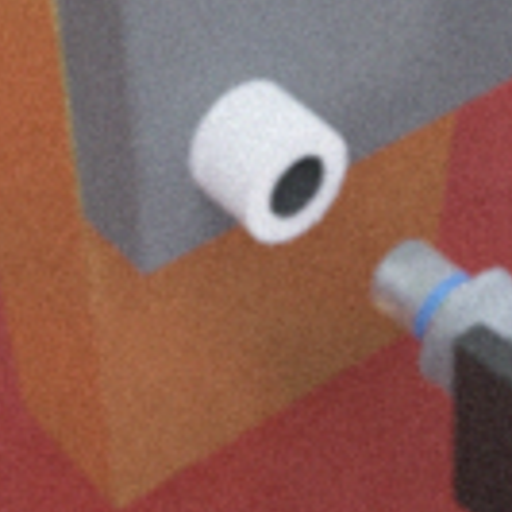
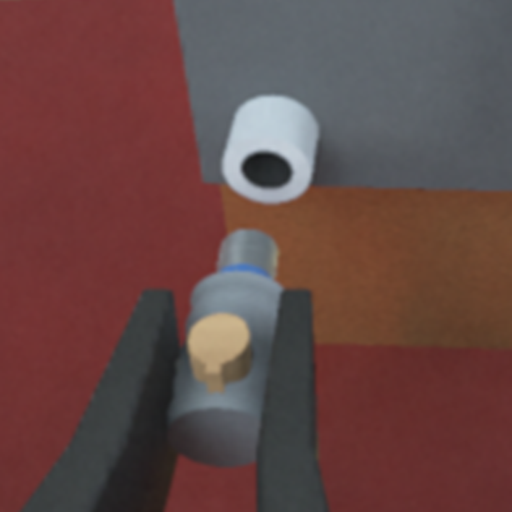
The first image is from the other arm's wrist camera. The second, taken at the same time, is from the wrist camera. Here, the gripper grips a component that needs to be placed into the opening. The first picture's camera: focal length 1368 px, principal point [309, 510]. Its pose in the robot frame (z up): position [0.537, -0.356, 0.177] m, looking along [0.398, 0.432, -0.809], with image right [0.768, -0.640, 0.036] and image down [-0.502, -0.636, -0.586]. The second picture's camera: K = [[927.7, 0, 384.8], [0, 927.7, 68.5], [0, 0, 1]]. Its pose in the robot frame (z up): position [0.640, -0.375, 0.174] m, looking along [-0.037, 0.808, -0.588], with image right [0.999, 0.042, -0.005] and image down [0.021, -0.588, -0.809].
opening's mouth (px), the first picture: [297, 187]
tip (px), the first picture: [397, 271]
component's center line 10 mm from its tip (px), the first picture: [464, 324]
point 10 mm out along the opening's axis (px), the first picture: [355, 236]
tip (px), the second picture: [250, 248]
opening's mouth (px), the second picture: [266, 170]
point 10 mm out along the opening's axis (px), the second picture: [257, 215]
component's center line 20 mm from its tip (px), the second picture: [231, 365]
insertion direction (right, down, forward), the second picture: [0.04, -0.59, 0.81]
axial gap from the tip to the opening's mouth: 16.8 mm
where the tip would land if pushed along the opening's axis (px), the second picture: [266, 170]
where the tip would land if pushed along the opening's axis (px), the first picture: [297, 187]
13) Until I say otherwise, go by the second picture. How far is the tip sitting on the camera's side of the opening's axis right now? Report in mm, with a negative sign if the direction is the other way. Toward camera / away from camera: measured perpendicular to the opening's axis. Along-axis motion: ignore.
0.0
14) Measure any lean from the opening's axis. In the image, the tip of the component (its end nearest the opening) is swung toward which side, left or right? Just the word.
left
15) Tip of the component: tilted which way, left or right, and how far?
2.5° to the left
